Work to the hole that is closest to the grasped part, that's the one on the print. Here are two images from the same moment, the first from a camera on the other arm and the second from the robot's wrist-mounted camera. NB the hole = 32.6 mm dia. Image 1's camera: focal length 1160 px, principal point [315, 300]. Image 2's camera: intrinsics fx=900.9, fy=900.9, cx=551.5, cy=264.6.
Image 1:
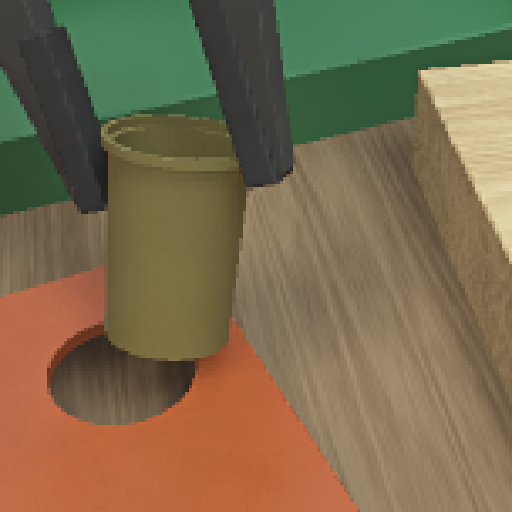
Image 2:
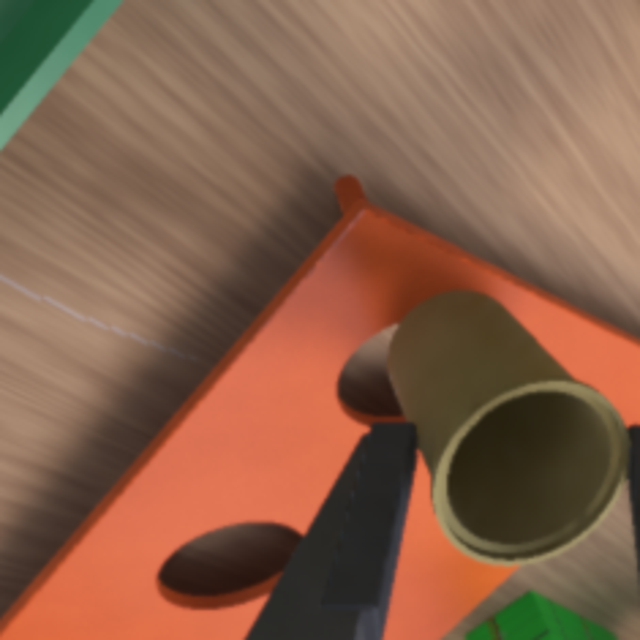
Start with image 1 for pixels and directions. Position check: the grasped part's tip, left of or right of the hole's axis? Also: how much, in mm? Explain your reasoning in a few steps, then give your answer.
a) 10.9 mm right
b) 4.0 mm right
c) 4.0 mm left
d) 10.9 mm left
Leading end at [167, 332], hole at [122, 369]
Gap along the axis ≈ 5.2 mm
Pushed straight in, it lands at [169, 349]
Its miss has a component of 49.9 px right
Scale that way ≈ 4.59 px/mm
Offset = 49.9 / 4.59 = 10.9 mm
Final answer: a
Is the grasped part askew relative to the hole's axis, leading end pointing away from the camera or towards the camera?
Towards
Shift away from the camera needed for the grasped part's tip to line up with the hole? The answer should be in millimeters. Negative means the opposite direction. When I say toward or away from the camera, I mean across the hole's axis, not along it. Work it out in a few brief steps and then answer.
Image 1: leading end at [167, 332], hole at [122, 369]
Image 2: leading end at [455, 353], hole at [415, 375]
Let g be the gap along the axis, d the offset away from image 1's camera, and s the offset to the right in image 1
s ≈ 10.9 mm
In image 1 it looks 6.4 mm out along the axis: 0.7 g + 0.71 d - 0.02 s = 6.4
In image 2 it looks -1.1 mm out along the axis: 0.76 g - 0.6 d - 0.24 s = -1.1
Solving: g = 5.3 mm, d = 4.1 mm
Final answer: -4.1
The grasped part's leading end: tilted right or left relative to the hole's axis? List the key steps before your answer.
Leading end at [167, 332]
30 mm back along its center line: [176, 204]
If it were straight, that would be at [154, 226]
The difference has a component of 26.8 px right
At about 4.91 px/mm, that's 26.8 / 4.91 = 5.5 mm
Its rear end leans asin(5.5 / 30) = 11° that way, so its leading end points left
Final answer: Left
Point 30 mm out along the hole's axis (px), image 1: [104, 266]
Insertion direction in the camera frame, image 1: [0.00, 0.74, 0.68]
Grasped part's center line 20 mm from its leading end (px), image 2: [486, 401]
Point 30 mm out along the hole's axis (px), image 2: [461, 492]
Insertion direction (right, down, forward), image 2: [-0.38, -0.63, 0.68]
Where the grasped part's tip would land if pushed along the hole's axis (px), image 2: [447, 335]
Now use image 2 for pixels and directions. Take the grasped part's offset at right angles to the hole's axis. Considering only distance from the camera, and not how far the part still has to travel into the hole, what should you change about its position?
Move it farther from the camera
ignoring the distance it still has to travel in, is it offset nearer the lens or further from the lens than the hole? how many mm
nearer the lens, 7.6 mm
